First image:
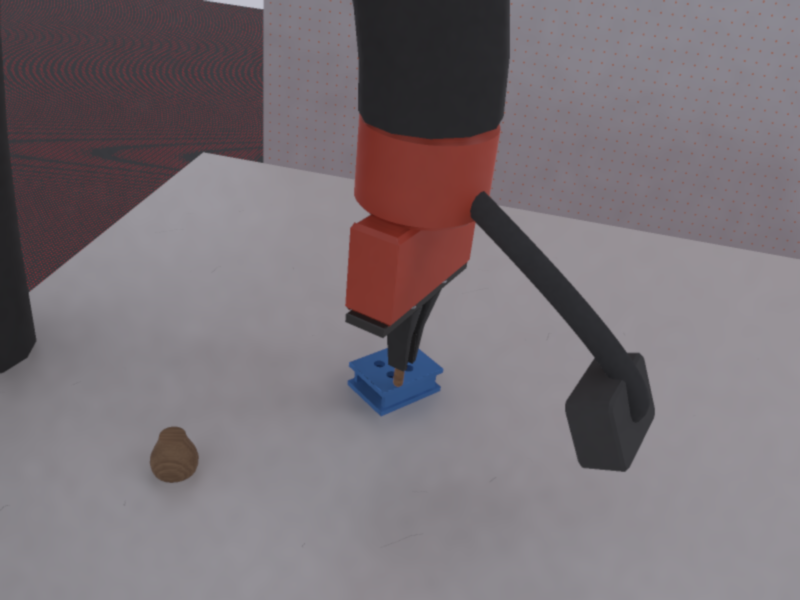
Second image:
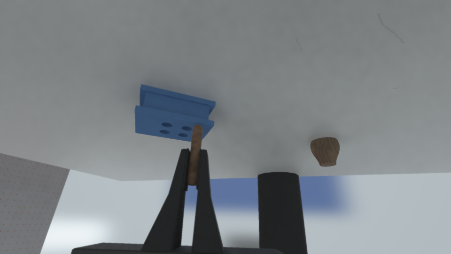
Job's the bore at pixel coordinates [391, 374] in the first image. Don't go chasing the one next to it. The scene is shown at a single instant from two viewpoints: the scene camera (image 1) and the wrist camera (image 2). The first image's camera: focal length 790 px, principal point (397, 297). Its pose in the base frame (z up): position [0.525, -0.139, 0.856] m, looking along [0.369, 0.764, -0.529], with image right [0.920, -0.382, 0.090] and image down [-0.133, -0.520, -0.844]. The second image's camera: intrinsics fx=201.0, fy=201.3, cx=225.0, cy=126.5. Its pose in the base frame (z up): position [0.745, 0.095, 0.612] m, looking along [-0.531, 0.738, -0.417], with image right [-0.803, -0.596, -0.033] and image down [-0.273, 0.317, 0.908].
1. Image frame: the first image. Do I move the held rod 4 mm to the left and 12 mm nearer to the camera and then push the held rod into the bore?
Not yet. That move goes the wrong way. Move the held rod 4 mm to the left and 12 mm further from the camera. Then guide it straight in.
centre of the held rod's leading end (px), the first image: (397, 385)
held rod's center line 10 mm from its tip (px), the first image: (399, 372)
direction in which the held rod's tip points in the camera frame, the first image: [-0.10, 0.84, 0.54]
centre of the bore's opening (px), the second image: (186, 128)
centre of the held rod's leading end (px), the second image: (198, 125)
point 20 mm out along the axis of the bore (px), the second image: (183, 157)
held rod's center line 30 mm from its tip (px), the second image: (193, 173)
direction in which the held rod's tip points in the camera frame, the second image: [0.03, -0.90, 0.43]
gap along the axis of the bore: 2 mm
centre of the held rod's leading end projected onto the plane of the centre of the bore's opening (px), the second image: (198, 122)
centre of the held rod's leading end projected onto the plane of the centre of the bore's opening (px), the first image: (397, 387)
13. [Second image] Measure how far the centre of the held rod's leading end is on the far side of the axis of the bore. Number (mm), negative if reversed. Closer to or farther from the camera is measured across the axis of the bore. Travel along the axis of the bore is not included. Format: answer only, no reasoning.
-11
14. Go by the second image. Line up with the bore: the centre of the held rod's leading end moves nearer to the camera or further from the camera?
further
